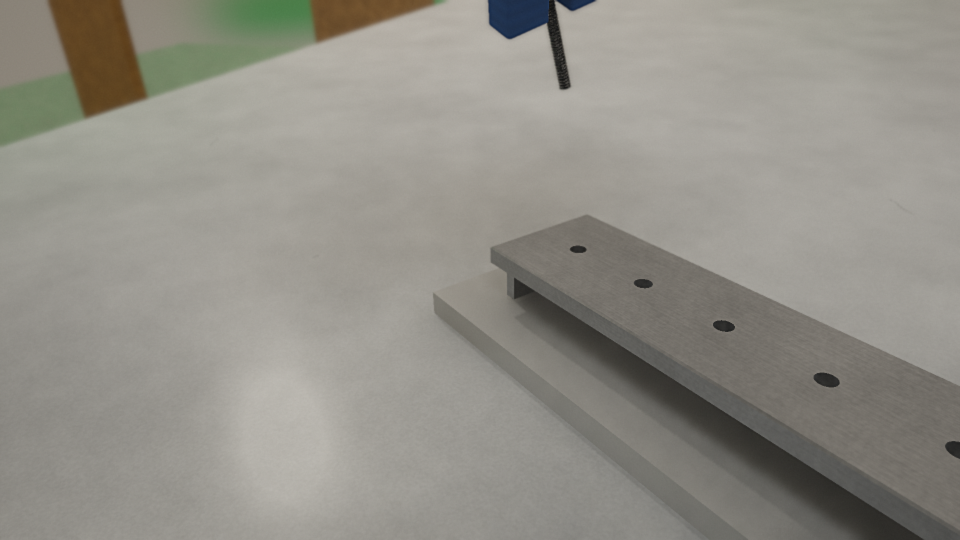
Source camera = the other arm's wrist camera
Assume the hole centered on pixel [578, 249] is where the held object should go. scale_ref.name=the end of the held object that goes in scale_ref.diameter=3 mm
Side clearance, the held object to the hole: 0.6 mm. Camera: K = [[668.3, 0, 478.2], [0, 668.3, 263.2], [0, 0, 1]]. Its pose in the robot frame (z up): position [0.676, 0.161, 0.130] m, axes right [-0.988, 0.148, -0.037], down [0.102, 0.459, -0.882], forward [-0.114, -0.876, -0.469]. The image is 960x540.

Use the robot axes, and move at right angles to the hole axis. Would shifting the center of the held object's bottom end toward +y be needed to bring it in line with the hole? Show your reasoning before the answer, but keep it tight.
Move to the right ≈ 4.2 mm, along [-0.96, 0.28, 0.00]
Move further from the camera ≈ -8.0 mm, along [-0.28, -0.96, 0.00]
y: 4.2 × 0.28 + -8.0 × -0.96 = 8.9 mm
=> yes
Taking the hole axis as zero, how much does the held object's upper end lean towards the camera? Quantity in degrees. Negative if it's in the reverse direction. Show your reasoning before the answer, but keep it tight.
If it were straight, the held object would be seen about 77° from end-on
It's seen about 70° from end-on
Its upper end leans 77 - 70 = 7° nearer to the camera, so its bottom points further from the camera
=> 7
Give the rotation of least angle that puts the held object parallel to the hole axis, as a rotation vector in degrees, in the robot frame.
[4, -13, 0]
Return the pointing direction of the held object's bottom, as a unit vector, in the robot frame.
[-0.23, -0.07, -0.97]
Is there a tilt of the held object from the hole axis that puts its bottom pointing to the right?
yes
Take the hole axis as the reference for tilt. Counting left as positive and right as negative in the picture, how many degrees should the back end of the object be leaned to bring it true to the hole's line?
-12°
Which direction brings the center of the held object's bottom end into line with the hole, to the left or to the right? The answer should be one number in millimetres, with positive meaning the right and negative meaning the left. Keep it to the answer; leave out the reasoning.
4.2
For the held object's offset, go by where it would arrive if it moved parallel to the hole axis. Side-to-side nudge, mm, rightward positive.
4.2 mm
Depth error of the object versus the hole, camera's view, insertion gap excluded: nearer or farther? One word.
farther
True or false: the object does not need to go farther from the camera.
True
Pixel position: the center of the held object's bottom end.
(565,87)
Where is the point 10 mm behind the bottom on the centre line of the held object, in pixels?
(557,45)
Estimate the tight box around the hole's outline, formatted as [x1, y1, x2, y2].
[569, 245, 586, 253]
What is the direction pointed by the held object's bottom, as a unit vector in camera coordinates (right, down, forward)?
[0.25, 0.80, 0.54]
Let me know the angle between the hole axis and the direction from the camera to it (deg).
63 degrees
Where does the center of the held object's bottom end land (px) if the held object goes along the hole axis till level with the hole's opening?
(561,234)
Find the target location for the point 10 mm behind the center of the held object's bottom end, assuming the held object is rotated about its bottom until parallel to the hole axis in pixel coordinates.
(566,42)
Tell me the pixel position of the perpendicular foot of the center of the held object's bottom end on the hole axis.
(583,96)
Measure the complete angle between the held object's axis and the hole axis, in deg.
14 degrees
